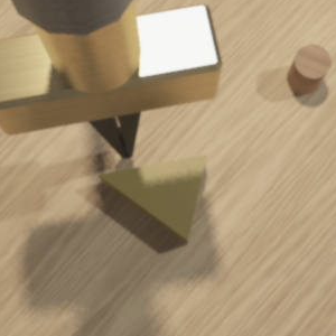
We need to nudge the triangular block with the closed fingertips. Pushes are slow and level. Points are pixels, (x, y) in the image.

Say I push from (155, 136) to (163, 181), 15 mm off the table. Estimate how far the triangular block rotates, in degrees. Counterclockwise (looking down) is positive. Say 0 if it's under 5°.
0
